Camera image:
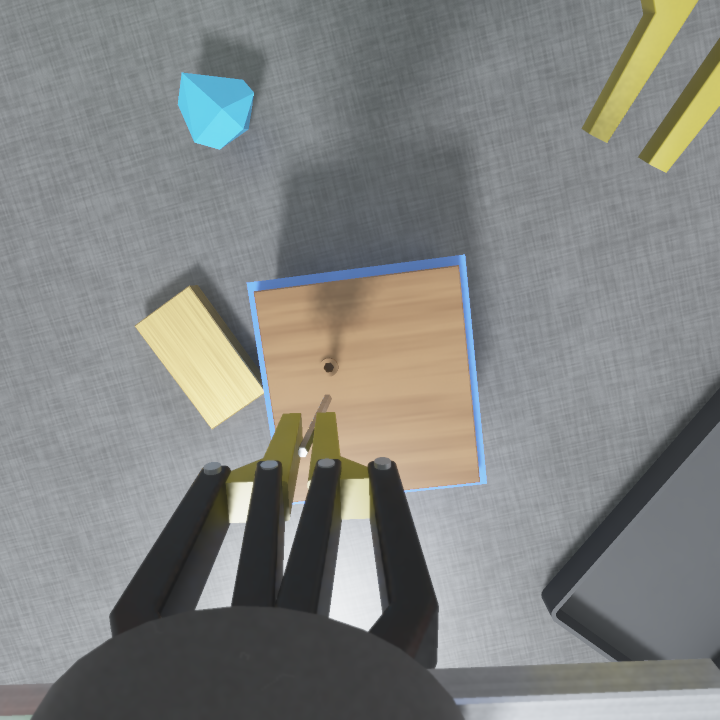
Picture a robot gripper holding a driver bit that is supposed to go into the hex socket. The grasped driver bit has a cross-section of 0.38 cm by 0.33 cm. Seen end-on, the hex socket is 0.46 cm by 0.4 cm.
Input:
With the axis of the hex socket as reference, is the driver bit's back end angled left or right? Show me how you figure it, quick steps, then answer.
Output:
Tip at (327, 398)
50 mm back along its center line: (303, 451)
If it were straight, that would be at (313, 433)
The difference has a component of 10.5 px left
At about 3.14 px/mm, that's 10.5 / 3.14 = 3.3 mm
Its back end leans asin(3.3 / 50) = 4° that way, so its tip points right
So: left
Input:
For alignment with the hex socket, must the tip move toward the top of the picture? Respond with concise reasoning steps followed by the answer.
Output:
Tip at (327, 398), hex socket at (328, 367)
Gap along the axis ≈ 10.0 mm
Pushed straight in, it lands at (329, 392)
Its miss has a component of 25.4 px toward the bottom of the picture
Scale that way ≈ 2.31 px/mm
Offset = 25.4 / 2.31 = 11.0 mm
So: yes
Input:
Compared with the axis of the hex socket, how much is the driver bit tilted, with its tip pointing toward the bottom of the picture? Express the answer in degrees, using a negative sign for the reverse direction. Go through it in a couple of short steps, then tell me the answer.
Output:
Tip at (327, 398)
50 mm back along its center line: (303, 451)
If it were straight, that would be at (313, 433)
The difference has a component of 17.6 px toward the bottom of the picture
At about 3.04 px/mm, that's 17.6 / 3.04 = 5.8 mm
Its back end leans asin(5.8 / 50) = 7° that way, so its tip points toward the top of the picture
So: -7
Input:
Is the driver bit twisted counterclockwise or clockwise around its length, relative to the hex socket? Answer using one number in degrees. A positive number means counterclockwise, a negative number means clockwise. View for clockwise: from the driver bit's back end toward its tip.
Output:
-7
